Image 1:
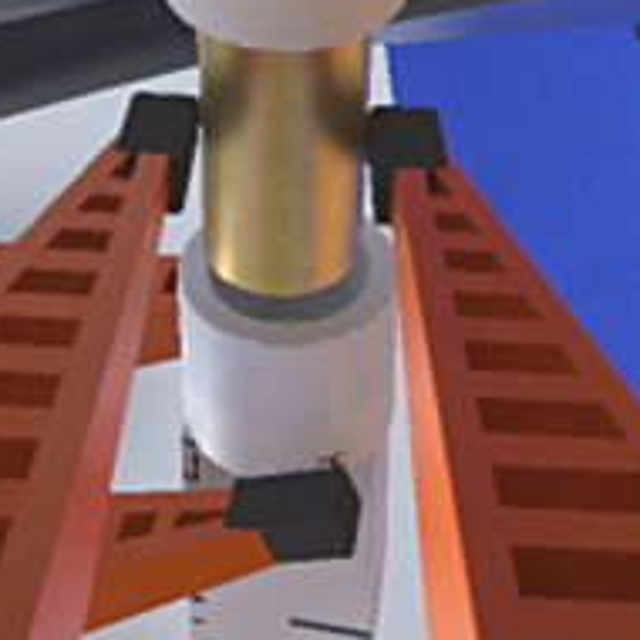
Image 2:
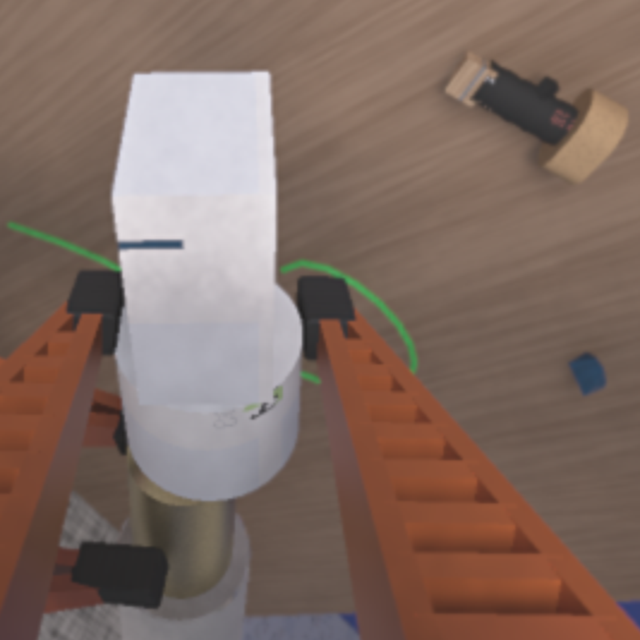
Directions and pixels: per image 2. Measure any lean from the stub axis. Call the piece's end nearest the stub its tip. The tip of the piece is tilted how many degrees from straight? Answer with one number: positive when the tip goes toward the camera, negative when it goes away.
+2.0°
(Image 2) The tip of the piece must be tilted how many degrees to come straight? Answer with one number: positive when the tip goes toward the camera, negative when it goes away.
-2.0°
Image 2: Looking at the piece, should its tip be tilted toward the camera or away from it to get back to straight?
away
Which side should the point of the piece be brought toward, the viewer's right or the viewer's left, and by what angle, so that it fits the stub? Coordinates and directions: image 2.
The viewer's left, 3.3°
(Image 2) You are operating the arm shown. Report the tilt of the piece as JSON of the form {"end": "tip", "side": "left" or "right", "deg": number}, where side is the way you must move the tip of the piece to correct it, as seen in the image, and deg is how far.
{"end": "tip", "side": "left", "deg": 3.3}
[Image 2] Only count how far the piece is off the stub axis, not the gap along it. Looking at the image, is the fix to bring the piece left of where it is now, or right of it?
The fix is to bring it left.
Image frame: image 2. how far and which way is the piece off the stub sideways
5.2 mm right
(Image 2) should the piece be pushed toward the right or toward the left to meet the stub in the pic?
toward the left
